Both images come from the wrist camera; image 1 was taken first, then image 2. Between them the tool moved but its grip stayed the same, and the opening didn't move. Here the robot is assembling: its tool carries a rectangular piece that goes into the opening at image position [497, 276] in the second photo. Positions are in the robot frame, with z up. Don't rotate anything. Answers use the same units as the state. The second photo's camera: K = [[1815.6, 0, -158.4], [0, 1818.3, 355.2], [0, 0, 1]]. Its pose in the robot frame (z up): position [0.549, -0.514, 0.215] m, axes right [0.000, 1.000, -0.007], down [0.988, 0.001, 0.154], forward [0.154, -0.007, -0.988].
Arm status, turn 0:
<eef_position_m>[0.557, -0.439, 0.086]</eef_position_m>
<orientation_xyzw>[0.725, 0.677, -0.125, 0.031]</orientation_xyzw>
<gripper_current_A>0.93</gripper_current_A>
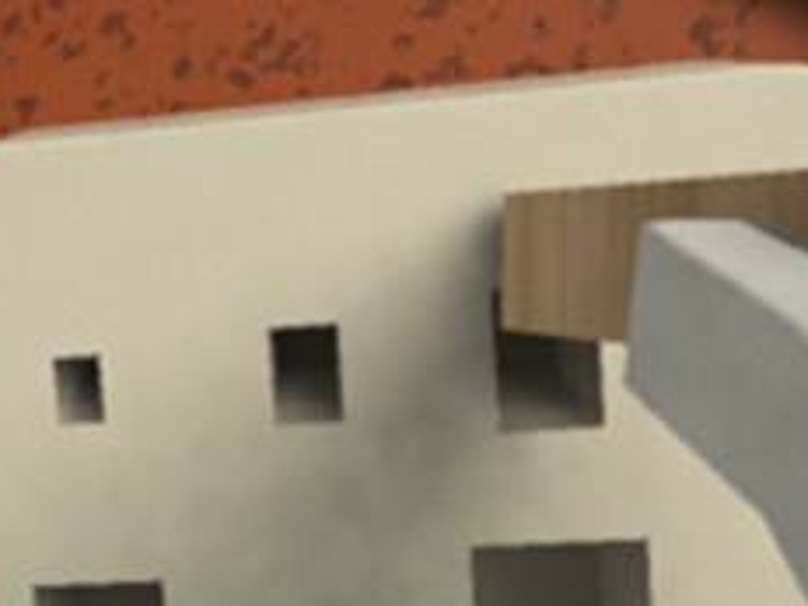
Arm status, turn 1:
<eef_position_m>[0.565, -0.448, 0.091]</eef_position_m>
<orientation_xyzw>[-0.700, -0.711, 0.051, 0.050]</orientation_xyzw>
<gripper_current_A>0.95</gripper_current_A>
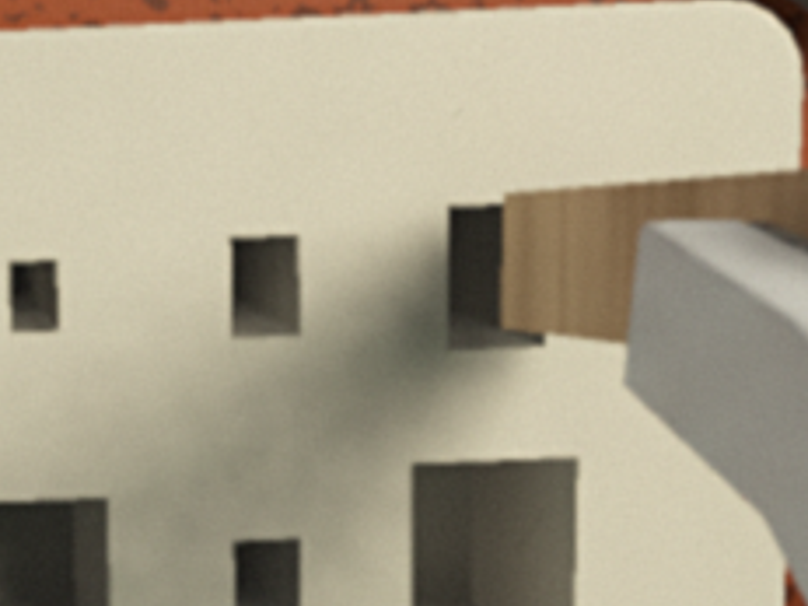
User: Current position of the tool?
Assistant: [0.565, -0.448, 0.091]
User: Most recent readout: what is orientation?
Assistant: [-0.700, -0.711, 0.051, 0.050]
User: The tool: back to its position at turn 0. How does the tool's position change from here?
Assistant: [-0.008, 0.009, -0.005]
